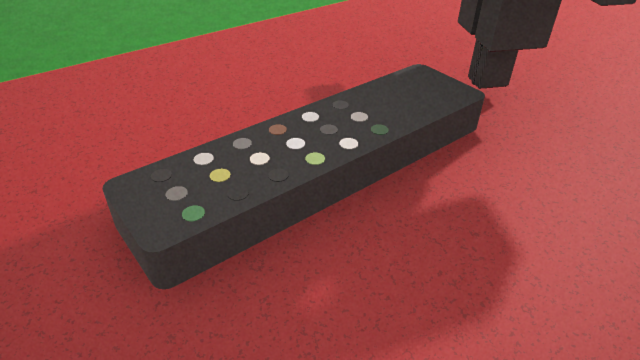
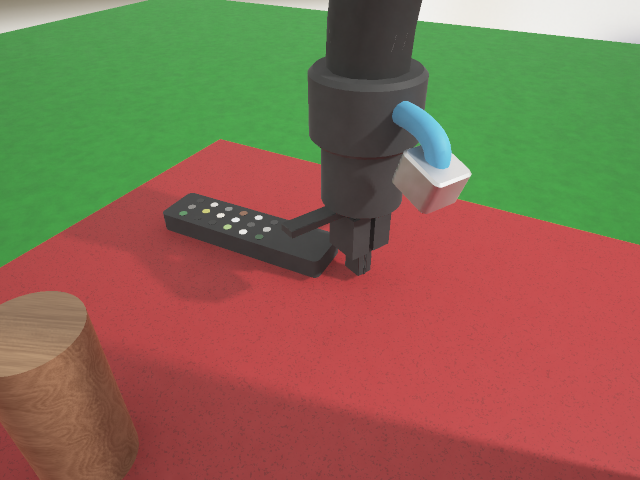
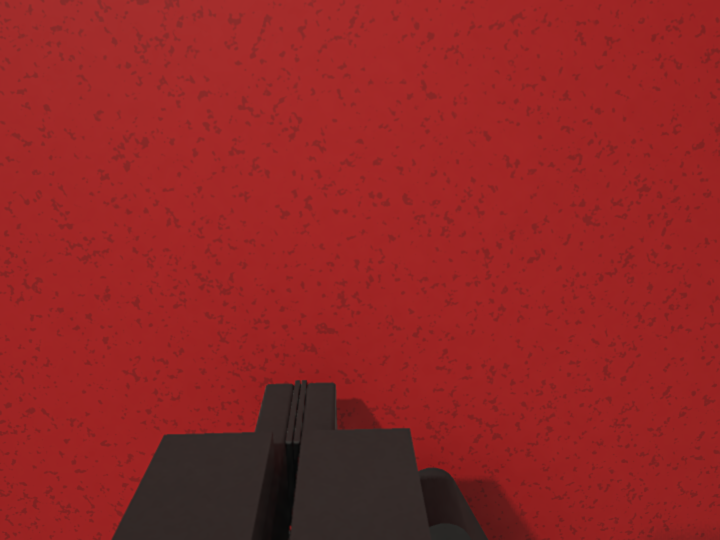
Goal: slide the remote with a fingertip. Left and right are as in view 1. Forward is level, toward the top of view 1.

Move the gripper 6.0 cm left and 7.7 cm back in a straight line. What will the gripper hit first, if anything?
The remote
